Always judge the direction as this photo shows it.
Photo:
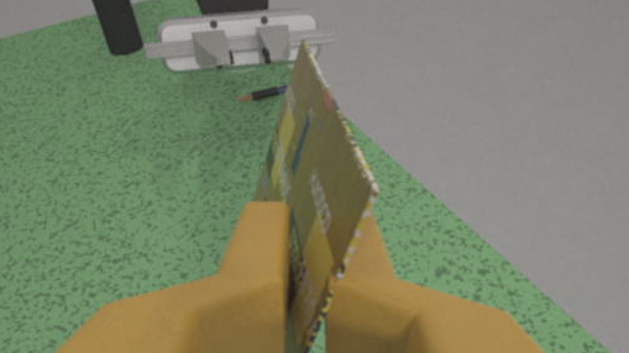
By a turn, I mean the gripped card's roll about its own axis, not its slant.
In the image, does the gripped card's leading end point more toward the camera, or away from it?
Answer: Away
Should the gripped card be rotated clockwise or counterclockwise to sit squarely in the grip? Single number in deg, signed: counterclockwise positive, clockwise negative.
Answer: +17
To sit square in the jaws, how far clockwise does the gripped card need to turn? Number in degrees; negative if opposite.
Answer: -17
